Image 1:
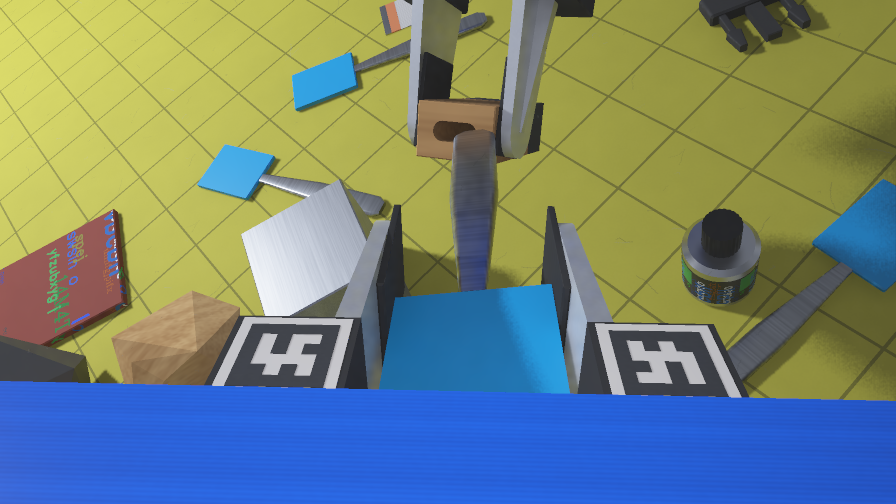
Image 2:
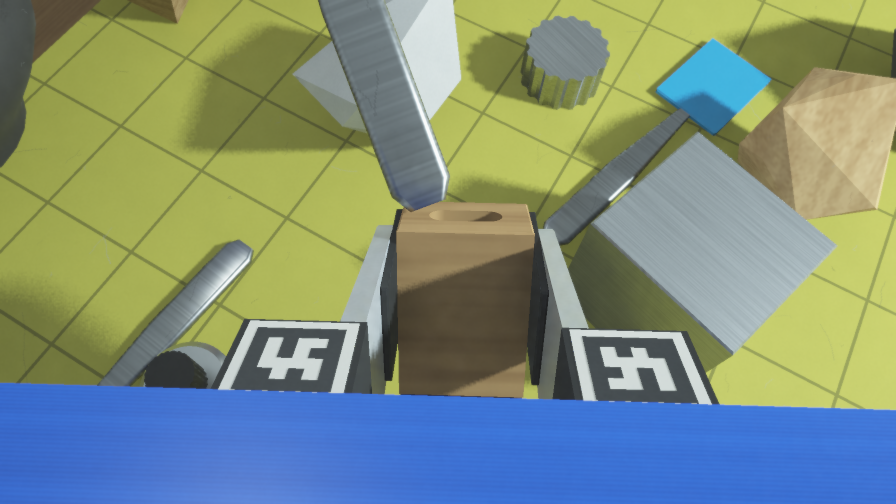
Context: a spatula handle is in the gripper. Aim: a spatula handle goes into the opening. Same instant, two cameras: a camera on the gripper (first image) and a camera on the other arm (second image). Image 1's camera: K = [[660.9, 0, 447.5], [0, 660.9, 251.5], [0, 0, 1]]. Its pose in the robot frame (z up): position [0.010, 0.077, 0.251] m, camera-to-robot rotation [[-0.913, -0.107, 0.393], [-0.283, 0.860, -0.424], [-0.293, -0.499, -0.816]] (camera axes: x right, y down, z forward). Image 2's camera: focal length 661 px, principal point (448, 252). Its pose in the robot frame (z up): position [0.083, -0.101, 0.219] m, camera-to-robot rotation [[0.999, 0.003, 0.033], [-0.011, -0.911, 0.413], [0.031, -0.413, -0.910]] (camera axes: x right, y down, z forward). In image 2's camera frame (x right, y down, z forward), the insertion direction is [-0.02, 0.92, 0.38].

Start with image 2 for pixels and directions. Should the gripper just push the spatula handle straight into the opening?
No. Swing the spatula handle's tail end 22° right and 18° closer to the camera, pivoting on its leading end. Roll it 7° clockwise, as seen from its tail end. Shift the spatula handle 7.4 mm right. Then push it straight in.
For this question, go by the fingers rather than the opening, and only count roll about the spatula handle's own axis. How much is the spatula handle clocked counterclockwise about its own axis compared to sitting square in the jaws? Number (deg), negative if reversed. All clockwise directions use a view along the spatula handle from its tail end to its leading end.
7
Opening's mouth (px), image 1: (454, 132)
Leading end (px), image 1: (474, 133)
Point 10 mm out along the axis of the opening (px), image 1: (440, 134)
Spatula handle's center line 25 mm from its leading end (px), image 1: (474, 169)
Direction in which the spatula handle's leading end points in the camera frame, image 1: [0.04, -0.53, 0.85]
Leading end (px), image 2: (428, 205)
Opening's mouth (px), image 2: (465, 215)
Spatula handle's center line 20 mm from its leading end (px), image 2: (391, 108)
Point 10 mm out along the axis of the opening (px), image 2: (467, 166)
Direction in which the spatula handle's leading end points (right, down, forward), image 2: [0.35, 0.93, 0.07]
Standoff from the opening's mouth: 2.0 mm
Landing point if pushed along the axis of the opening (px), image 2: (428, 215)
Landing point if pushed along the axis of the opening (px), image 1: (476, 133)
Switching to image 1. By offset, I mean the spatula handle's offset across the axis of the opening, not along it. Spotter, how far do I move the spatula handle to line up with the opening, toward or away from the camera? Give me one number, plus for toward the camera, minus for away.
-7.2 mm
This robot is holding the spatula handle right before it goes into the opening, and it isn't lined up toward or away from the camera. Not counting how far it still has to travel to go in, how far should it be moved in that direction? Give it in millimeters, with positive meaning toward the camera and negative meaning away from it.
-7.2 mm
